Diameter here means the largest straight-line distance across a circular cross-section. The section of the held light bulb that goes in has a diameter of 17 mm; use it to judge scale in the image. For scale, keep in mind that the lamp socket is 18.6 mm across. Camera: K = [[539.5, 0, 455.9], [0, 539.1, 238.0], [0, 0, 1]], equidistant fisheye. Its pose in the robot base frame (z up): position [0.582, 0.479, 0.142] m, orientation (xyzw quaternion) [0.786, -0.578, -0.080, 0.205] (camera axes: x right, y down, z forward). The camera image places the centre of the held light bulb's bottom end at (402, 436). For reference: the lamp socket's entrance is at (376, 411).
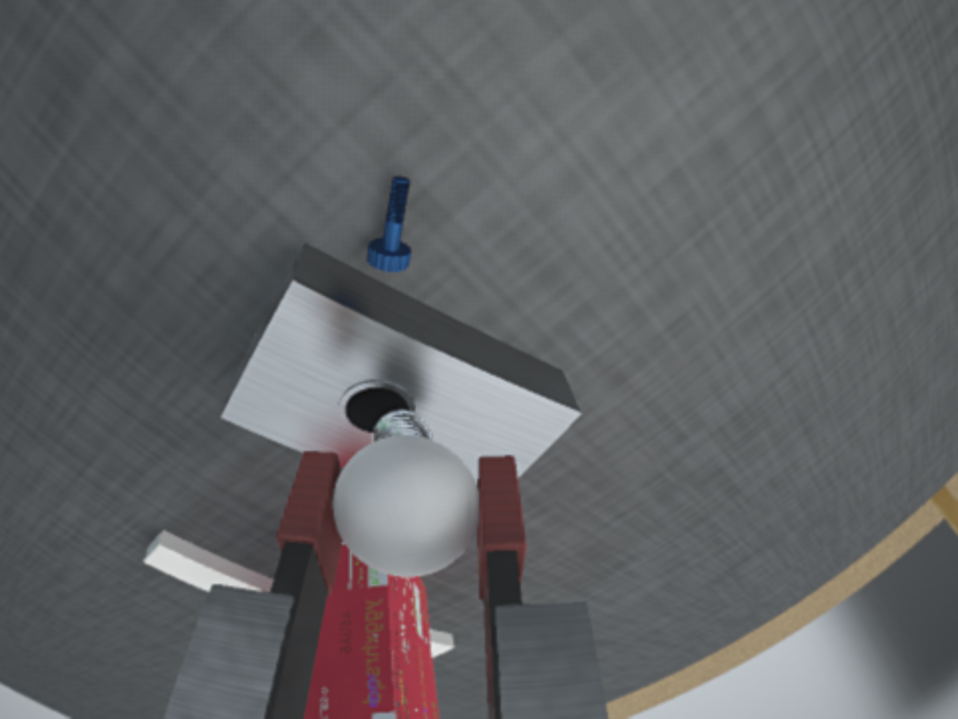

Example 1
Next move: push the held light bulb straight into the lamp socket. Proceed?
Not yet. Swing the held light bulb's back end 20° farther from the camera, pivoting on its leading end. Move the held light bulb 7.1 mm left and 4.0 mm closer to the camera. Then push it straight in.
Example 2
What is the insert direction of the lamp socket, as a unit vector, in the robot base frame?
[0.00, 0.00, -1.00]
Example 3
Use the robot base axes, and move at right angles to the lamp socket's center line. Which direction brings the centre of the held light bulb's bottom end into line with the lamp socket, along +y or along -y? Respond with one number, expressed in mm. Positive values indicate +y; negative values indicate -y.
7.9
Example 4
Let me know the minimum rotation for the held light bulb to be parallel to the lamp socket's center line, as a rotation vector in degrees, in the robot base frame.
[6, -19, 0]
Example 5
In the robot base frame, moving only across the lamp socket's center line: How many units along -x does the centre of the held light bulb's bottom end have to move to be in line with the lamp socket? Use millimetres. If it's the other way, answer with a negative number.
-2.0
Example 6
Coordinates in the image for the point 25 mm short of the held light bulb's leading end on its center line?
(405, 480)
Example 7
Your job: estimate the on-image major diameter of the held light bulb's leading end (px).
54
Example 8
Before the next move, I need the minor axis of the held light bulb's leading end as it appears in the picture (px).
48
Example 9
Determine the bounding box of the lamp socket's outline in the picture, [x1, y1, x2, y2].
[344, 387, 409, 433]
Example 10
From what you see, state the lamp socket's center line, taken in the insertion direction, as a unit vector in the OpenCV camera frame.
[-0.11, -0.42, 0.90]
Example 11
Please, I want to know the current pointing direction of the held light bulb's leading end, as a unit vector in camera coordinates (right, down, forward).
[-0.12, -0.08, 0.99]
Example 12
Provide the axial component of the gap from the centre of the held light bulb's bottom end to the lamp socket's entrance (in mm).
6.3
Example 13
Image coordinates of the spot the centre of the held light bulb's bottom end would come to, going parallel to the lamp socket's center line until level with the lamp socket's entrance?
(401, 420)
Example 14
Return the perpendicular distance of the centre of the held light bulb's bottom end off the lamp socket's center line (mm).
8.1
